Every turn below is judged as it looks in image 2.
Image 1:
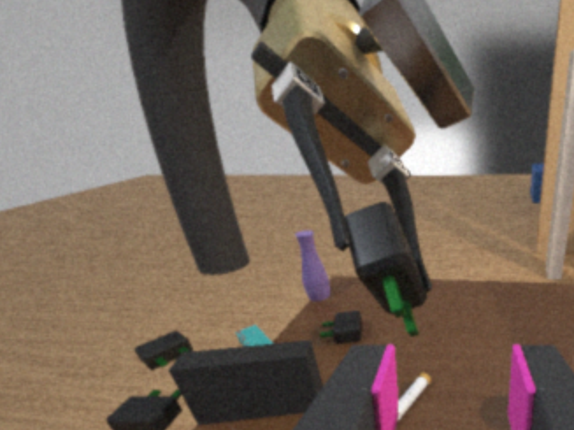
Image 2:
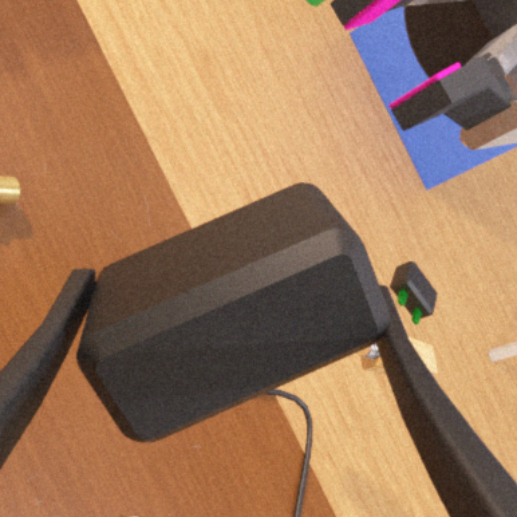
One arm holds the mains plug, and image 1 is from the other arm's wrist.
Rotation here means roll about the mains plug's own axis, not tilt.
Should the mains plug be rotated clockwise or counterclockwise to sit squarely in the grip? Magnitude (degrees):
Clockwise, 26.5 degrees
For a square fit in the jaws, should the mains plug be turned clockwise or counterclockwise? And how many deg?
Clockwise, 26.5 degrees
